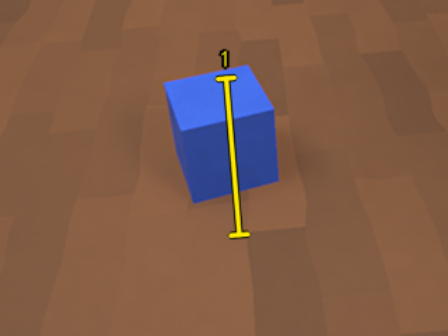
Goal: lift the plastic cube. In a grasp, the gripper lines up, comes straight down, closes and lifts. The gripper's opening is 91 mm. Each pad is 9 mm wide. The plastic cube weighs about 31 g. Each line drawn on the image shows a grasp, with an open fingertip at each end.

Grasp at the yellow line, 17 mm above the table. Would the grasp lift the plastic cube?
Yes
